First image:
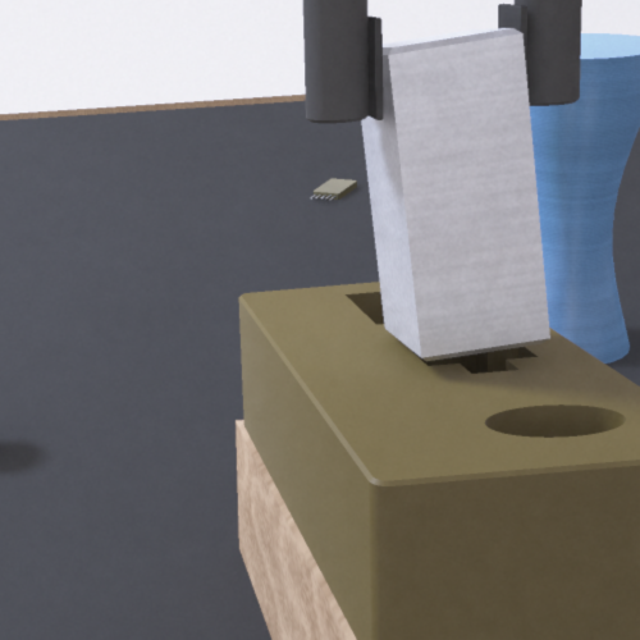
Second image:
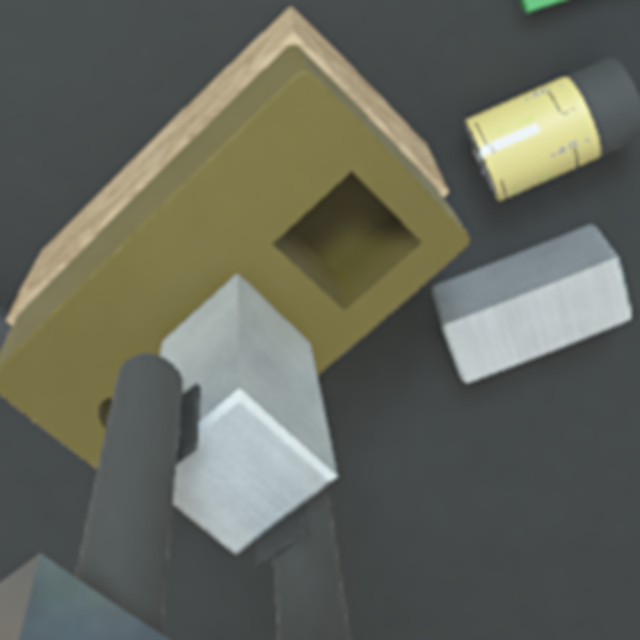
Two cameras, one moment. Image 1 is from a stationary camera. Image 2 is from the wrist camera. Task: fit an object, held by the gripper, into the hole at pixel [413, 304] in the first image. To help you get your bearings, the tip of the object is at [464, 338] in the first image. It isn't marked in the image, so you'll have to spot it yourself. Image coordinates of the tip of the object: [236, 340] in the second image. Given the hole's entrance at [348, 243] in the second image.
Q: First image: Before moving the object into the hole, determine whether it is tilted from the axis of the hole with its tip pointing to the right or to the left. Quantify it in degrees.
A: Right, 6°

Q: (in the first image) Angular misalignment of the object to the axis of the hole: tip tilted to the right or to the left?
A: Right

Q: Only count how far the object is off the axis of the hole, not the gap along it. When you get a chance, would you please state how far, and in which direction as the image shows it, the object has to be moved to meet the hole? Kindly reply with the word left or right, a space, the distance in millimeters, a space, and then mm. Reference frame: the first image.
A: left 10.2 mm

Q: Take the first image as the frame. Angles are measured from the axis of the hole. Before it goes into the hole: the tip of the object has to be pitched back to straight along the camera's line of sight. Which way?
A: Away from the lens

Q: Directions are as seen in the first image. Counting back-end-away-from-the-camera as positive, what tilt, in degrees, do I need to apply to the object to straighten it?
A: -2 degrees

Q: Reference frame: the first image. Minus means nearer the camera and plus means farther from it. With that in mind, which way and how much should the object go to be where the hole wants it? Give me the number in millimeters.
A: +33.4 mm

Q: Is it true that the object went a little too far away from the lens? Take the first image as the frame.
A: No

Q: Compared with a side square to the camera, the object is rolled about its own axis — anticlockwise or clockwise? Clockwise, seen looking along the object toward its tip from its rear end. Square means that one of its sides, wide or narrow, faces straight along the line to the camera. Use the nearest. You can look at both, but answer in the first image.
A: Anticlockwise
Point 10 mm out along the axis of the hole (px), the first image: [413, 262]
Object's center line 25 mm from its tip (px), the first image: [451, 217]
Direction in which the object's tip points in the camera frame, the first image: [0.16, 0.97, 0.17]
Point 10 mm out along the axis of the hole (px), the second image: [354, 261]
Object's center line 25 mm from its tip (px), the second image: [236, 388]
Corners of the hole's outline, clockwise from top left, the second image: [271, 244], [351, 170], [422, 242], [344, 311]
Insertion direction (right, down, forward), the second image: [0.00, -0.35, 0.94]
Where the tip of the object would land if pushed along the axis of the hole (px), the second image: [236, 334]
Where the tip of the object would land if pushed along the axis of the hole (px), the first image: [463, 352]

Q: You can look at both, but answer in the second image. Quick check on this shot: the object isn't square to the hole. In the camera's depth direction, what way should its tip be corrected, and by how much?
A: Toward the camera, 6°

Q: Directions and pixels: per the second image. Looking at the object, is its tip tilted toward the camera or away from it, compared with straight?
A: away
